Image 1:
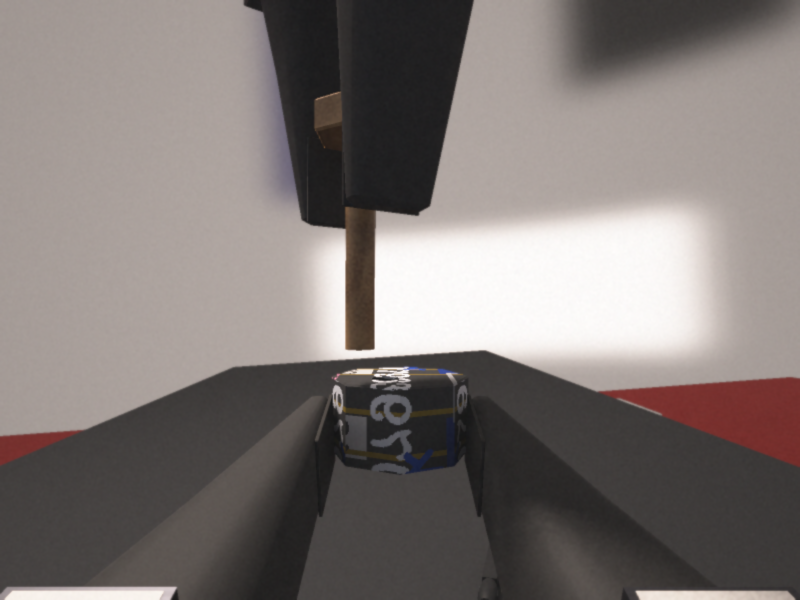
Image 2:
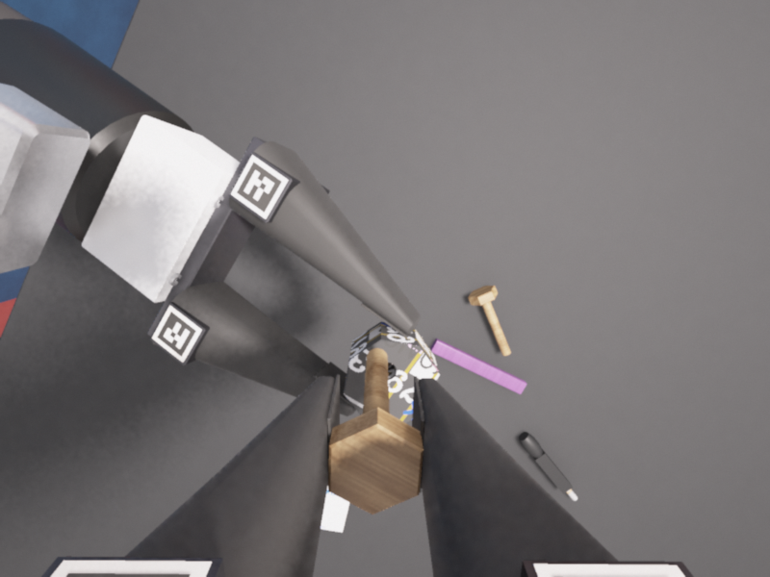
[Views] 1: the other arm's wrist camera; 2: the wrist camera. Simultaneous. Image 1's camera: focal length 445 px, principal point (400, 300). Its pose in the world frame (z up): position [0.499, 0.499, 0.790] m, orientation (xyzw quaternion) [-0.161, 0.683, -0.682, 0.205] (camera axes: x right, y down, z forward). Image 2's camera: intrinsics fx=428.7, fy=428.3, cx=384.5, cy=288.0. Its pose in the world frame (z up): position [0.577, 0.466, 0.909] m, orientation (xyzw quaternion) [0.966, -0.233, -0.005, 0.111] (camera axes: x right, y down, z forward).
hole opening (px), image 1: (385, 378)
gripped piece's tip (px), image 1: (360, 349)
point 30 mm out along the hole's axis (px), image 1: (385, 251)
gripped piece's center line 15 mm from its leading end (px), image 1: (360, 281)
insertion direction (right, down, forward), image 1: [0.00, 1.00, -0.02]
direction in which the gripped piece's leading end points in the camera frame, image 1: [0.00, 1.00, -0.02]
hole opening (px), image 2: (386, 371)
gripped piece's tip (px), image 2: (377, 357)
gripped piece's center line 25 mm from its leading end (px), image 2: (376, 398)
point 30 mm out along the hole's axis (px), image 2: (388, 421)
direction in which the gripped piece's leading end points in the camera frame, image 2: [-0.01, -0.27, 0.96]
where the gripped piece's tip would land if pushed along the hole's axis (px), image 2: (377, 348)
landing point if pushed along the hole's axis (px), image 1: (360, 383)
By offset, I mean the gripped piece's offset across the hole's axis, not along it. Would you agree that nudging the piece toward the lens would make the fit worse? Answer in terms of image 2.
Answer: Yes
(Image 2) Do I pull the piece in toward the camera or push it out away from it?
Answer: Push it out away from the camera, 8.5 mm.
